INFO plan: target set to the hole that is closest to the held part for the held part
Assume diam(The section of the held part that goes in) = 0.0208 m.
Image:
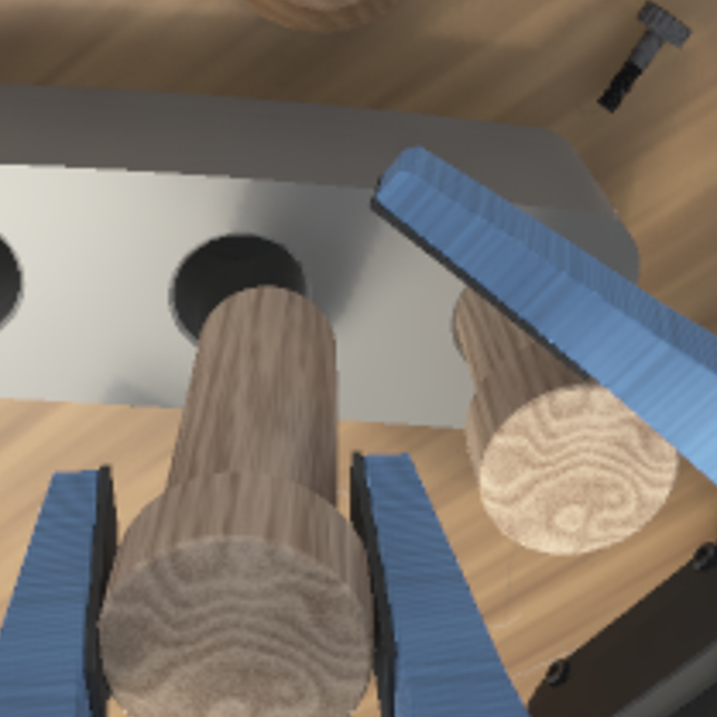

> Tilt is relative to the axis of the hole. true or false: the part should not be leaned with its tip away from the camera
true

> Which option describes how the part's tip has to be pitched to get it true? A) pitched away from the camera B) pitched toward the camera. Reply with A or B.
B

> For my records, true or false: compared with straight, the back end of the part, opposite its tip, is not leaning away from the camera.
True

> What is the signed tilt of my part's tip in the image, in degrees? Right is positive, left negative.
4°

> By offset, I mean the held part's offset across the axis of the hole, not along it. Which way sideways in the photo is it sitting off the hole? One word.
right

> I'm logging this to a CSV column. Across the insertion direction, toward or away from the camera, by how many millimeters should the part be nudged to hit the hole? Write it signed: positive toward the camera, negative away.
3.4

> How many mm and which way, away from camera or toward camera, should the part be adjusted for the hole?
3.4 mm toward the camera.

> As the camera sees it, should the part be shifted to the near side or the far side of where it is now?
the near side
